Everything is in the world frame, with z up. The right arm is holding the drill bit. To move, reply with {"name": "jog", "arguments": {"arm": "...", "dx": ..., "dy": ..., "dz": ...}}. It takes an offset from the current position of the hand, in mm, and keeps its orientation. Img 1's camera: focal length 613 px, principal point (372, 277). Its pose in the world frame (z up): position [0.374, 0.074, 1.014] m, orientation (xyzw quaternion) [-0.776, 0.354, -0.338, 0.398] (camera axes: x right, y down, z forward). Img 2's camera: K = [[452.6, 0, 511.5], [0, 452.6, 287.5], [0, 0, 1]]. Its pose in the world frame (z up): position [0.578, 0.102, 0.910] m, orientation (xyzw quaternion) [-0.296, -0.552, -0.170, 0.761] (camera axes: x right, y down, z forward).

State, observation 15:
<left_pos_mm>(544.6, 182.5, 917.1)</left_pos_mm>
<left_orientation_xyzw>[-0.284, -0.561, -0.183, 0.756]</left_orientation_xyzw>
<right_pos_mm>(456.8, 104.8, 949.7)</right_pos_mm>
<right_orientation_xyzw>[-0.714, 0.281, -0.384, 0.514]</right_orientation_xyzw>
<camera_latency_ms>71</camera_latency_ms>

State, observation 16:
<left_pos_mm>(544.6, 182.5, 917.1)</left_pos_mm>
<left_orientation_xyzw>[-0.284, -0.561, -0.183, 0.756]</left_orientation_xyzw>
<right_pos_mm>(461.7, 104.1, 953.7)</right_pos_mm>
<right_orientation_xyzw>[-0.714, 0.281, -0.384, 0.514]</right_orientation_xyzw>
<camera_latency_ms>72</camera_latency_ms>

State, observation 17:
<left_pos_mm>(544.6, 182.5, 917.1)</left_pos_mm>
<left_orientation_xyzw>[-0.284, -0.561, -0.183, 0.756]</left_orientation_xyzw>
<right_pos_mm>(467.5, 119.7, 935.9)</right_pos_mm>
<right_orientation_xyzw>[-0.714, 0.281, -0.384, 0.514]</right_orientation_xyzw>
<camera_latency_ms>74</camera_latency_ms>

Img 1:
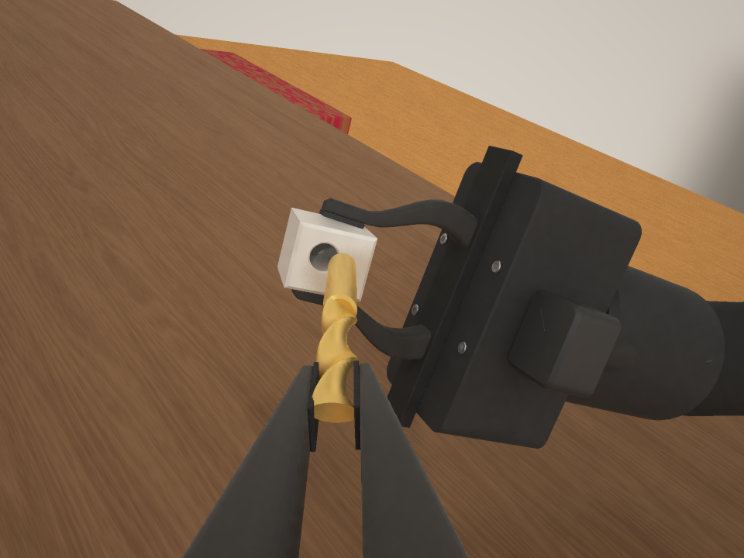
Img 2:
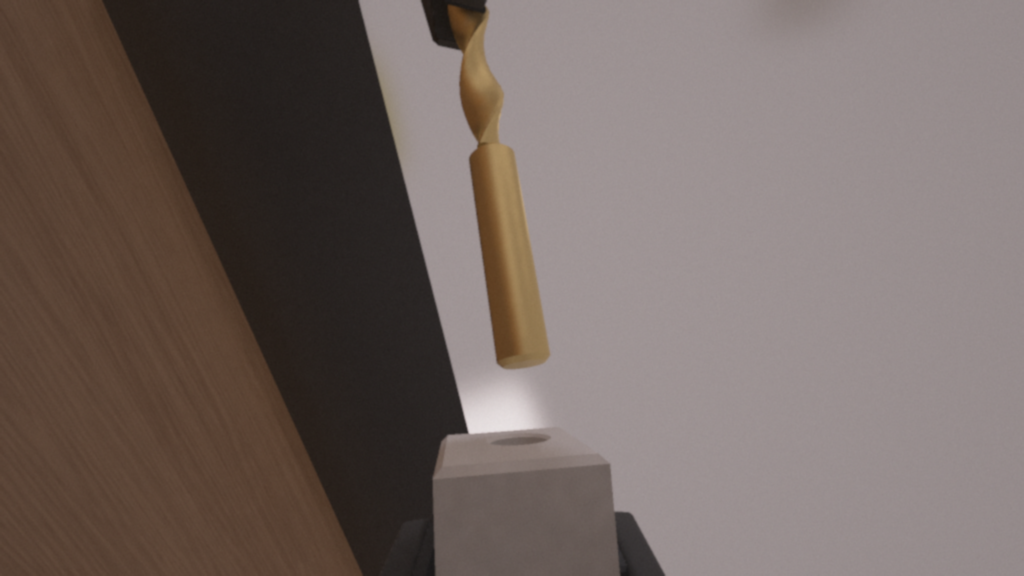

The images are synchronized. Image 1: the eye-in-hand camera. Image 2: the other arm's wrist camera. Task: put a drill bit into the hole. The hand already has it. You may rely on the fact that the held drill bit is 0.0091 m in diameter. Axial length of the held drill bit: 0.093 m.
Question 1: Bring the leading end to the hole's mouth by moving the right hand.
{"name": "jog", "arguments": {"arm": "right", "dx": 6.0, "dy": 10.9, "dz": -3.9}}

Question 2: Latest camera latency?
74 ms

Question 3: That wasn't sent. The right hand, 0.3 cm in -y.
{"name": "jog", "arguments": {"arm": "right", "dx": 0.0, "dy": -3.0, "dz": 0.0}}

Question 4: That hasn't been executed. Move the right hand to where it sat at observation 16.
{"name": "jog", "arguments": {"arm": "right", "dx": -5.8, "dy": -15.6, "dz": 17.8}}
